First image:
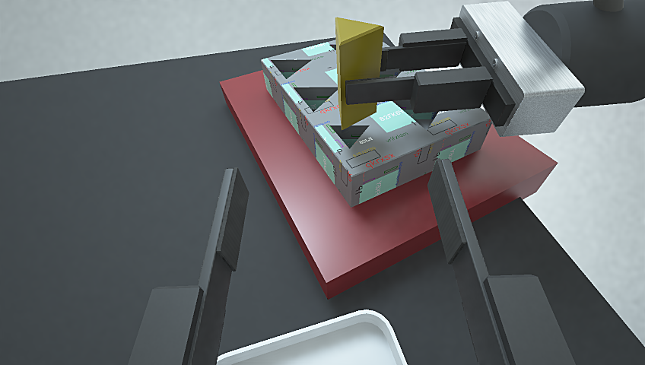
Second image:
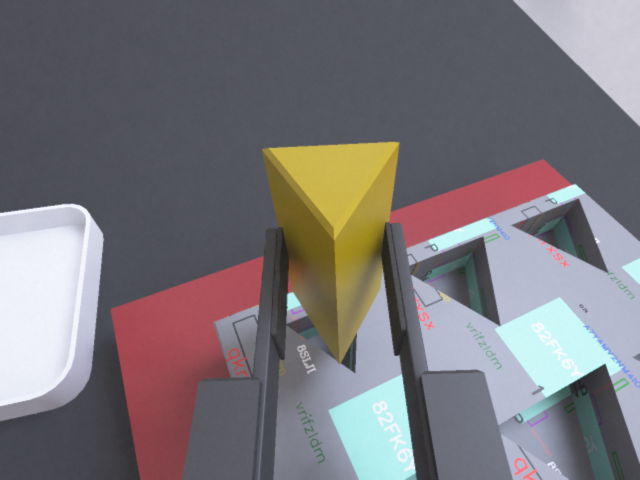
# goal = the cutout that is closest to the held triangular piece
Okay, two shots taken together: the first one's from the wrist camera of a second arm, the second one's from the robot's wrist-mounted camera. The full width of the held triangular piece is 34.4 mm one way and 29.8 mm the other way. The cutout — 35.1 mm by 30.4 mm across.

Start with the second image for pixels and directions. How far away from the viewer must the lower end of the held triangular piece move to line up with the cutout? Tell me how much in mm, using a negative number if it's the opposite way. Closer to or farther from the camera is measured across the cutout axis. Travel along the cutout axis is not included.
1.6
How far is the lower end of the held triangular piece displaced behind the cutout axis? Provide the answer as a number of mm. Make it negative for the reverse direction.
-1.6
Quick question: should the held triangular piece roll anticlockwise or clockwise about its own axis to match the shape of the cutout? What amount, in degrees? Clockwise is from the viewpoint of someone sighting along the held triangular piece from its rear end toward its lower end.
Anticlockwise, 24°
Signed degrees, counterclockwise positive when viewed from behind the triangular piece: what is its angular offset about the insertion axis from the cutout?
-24
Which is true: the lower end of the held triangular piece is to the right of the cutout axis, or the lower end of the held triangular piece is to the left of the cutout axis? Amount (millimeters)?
Right, 0.7 mm
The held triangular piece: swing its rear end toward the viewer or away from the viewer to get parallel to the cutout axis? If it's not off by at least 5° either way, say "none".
none
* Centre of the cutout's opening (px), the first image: (349, 132)
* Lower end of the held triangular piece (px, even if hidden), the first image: (352, 115)
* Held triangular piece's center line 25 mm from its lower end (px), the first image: (352, 90)
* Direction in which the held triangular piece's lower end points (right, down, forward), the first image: [0.06, 0.59, 0.80]
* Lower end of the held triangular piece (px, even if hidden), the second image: (337, 314)
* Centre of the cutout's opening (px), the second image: (332, 329)
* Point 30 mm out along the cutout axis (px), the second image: (338, 295)
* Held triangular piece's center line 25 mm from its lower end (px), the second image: (335, 279)
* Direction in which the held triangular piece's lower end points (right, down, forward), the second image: [0.05, 0.61, 0.79]
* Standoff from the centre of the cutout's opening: 17.9 mm
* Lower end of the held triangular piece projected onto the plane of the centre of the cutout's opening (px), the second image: (334, 333)
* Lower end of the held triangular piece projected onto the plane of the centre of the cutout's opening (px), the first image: (351, 132)
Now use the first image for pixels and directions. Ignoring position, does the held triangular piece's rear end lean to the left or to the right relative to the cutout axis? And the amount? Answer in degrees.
Left, 1°
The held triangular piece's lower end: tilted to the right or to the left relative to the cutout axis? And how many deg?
Right, 1°
